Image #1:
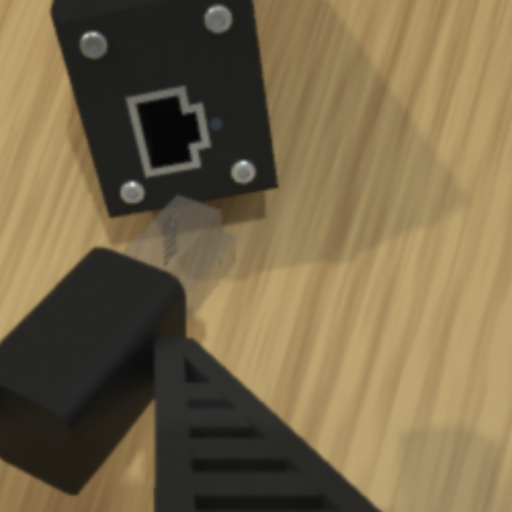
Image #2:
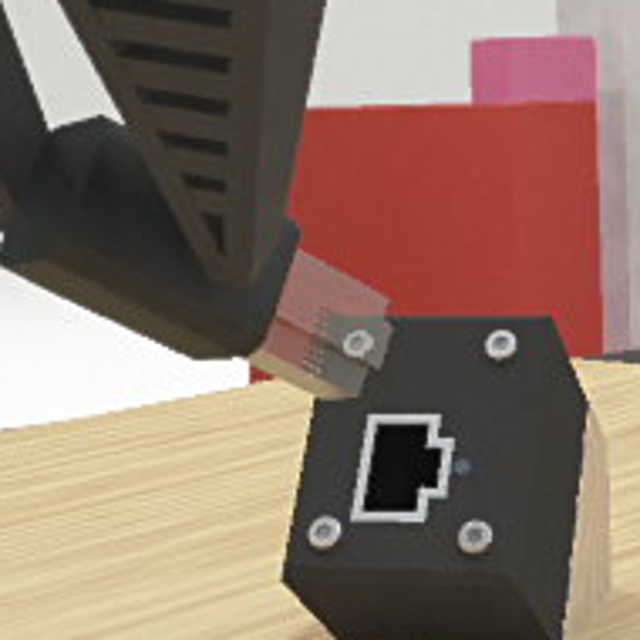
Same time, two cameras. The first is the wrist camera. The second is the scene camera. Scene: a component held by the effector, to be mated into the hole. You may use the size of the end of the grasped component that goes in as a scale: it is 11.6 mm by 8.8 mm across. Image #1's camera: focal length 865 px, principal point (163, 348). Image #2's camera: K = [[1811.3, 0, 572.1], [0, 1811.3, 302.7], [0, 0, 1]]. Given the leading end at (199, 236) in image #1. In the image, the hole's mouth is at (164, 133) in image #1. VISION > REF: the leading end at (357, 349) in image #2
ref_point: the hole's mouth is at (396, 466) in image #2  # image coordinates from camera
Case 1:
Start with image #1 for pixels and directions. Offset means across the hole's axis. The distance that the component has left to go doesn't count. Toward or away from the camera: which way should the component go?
Away from the camera
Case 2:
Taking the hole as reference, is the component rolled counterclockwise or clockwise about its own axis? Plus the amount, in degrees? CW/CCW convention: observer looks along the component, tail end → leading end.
clockwise, 12°
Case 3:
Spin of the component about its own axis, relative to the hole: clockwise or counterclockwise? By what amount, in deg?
clockwise, 12°
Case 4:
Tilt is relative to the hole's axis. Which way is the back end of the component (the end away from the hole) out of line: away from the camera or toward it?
Away from the camera
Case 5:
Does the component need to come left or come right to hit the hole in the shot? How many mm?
Left, 4.6 mm
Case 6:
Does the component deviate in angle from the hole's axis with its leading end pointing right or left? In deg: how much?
right, 32°
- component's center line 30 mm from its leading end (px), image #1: (71, 383)
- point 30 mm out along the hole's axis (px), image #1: (165, 235)
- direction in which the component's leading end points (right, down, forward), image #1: [0.51, -0.64, 0.57]
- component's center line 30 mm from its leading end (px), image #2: (127, 231)
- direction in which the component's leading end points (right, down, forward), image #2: [0.68, 0.41, 0.61]
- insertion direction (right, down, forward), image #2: [0.19, 0.48, 0.86]
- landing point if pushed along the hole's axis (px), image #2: (432, 467)
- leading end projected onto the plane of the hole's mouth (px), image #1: (192, 127)
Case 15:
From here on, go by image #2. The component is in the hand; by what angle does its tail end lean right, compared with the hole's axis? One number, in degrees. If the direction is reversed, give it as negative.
-32
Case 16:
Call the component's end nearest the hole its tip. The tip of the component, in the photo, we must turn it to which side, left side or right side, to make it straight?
left
